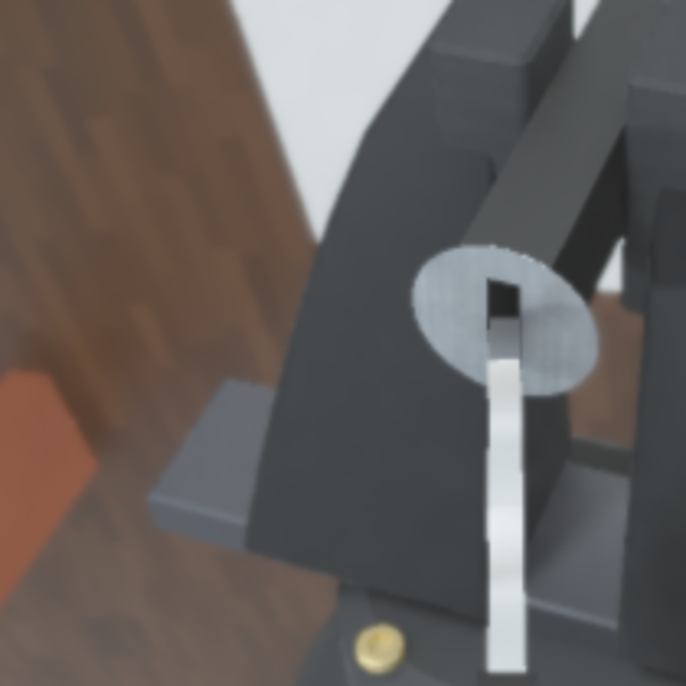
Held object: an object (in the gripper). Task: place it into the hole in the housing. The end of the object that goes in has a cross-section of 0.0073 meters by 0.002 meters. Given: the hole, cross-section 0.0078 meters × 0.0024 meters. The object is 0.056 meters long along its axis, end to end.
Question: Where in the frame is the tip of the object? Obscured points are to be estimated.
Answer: (504, 330)
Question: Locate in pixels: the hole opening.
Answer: (504, 324)
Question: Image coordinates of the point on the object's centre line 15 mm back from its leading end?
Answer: (505, 506)
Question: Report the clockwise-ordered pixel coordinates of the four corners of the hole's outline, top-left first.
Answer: (486, 276), (521, 285), (521, 368), (488, 360)
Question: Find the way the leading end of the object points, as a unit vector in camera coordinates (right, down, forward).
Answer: [0.02, -0.81, 0.59]
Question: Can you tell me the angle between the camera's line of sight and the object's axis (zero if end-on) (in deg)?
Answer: 45
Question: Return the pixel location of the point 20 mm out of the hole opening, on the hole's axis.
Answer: (389, 547)
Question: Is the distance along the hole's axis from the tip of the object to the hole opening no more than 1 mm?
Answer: Yes
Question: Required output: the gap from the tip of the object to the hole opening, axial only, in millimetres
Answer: 0.5
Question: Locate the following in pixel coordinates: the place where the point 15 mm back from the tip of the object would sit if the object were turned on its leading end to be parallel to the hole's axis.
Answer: (419, 493)
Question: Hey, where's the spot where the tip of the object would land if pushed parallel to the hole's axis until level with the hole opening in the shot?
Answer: (506, 325)
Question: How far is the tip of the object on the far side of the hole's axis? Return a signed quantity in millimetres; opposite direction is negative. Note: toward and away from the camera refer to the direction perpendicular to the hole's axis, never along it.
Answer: 0.1
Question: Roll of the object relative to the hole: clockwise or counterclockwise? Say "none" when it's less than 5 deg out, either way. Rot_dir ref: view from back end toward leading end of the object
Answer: none
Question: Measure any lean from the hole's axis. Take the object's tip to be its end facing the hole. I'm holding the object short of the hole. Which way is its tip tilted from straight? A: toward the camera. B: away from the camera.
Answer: B
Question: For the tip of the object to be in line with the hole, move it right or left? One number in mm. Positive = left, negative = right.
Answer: 0.2
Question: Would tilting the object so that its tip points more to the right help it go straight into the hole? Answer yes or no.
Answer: yes
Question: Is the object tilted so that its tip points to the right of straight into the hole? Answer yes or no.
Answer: no
